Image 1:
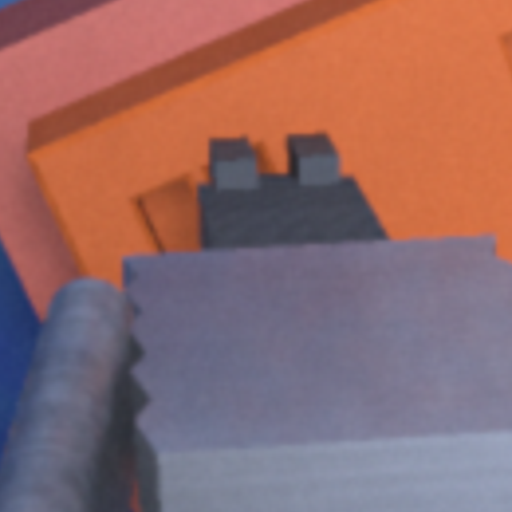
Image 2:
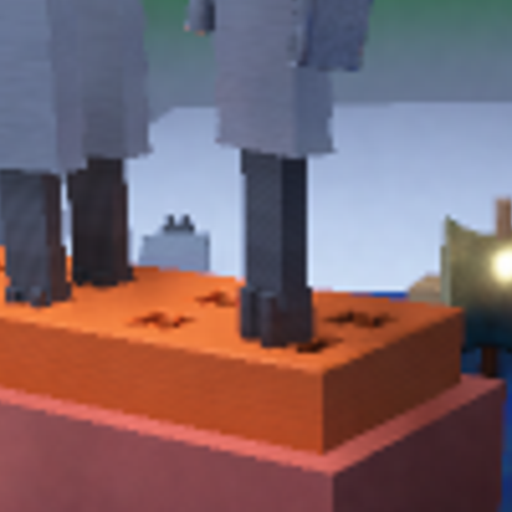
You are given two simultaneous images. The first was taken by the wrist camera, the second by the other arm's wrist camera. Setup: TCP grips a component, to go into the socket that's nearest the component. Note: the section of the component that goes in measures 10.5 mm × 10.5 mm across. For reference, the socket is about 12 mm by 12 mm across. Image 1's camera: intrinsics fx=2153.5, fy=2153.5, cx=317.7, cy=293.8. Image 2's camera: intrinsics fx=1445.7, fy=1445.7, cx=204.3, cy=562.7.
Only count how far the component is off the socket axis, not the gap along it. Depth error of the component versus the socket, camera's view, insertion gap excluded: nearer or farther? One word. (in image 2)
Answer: farther
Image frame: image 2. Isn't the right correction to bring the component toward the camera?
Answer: Yes
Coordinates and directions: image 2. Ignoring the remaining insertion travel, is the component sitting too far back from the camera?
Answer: Yes.
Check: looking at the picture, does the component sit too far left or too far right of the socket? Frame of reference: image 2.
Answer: Too far left
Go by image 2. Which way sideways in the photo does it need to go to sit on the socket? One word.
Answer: right
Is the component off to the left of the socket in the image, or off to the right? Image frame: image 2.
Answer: It's off to the left.
